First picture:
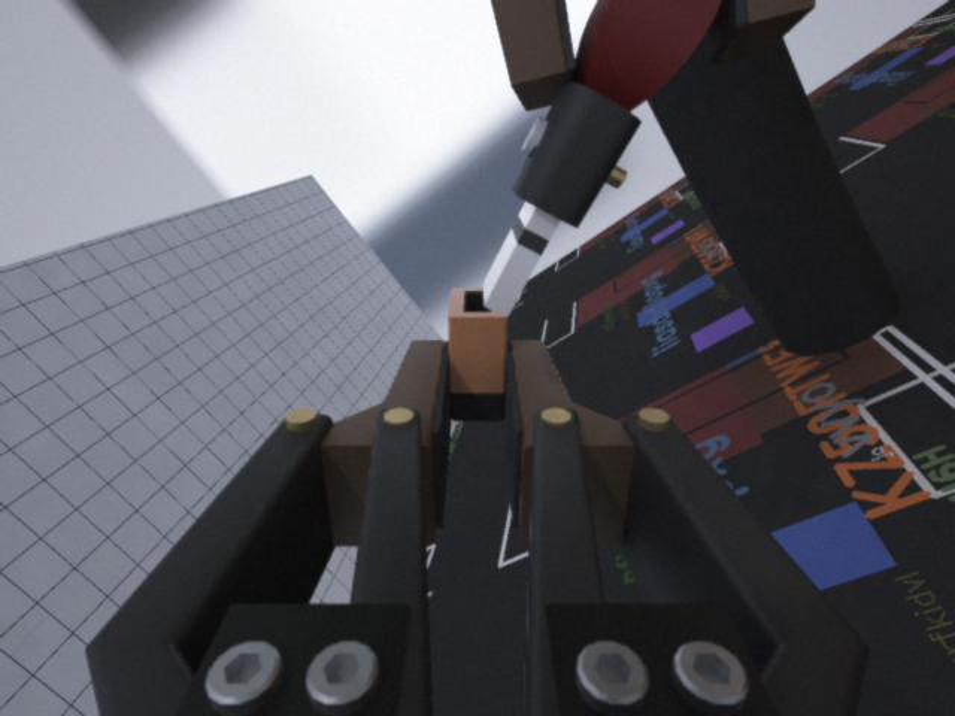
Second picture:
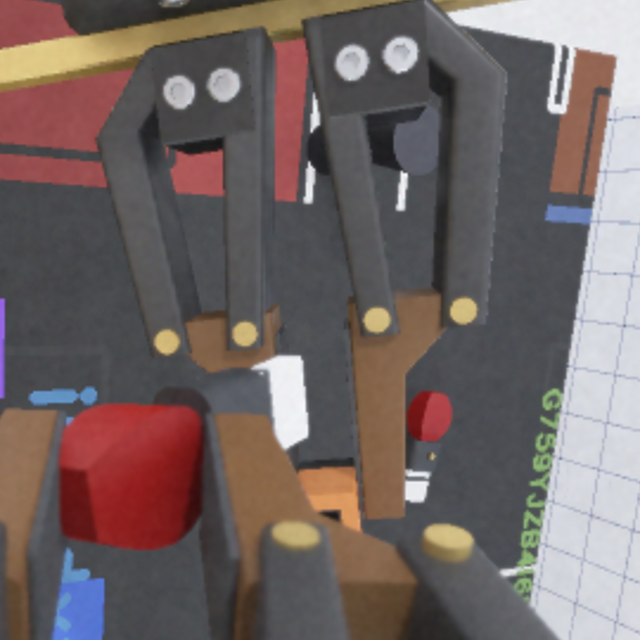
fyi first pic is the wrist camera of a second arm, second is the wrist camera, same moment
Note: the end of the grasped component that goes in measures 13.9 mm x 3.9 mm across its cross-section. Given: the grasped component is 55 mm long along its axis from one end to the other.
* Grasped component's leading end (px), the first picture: [494, 299]
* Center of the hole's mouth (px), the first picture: [477, 301]
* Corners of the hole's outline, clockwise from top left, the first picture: [467, 291], [487, 291], [488, 311], [466, 311]
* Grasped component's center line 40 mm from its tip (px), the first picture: [631, 42]
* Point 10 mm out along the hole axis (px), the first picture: [477, 255]
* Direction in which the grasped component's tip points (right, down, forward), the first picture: [-0.45, 0.83, 0.33]
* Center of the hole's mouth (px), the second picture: [328, 549]
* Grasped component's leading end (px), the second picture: [295, 395]
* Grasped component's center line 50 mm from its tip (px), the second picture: [101, 489]
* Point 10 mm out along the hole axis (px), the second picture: [327, 570]
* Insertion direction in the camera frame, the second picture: [0.19, -0.27, 0.94]
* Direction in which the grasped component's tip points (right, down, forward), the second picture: [0.61, -0.29, 0.74]
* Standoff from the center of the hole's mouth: 9.8 mm
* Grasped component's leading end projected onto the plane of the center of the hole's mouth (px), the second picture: [298, 383]
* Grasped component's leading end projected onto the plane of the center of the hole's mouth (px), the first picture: [493, 357]
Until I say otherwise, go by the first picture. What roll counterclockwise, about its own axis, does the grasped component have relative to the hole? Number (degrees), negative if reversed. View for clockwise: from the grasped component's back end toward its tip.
0
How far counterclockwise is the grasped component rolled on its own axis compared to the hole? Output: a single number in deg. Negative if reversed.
0
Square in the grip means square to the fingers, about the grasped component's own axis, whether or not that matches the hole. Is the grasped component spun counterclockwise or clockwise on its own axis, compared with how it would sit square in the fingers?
Counterclockwise
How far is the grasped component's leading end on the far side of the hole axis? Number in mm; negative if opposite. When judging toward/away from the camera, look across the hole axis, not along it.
-32.3
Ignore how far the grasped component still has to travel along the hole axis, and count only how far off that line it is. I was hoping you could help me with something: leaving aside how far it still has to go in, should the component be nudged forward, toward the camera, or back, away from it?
back
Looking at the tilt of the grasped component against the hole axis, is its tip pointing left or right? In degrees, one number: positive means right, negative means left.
-27
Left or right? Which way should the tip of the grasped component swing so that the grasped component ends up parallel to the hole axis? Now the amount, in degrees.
Right, 27°
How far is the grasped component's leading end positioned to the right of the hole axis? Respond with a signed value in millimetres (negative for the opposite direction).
+3.1
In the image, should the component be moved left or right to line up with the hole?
Left
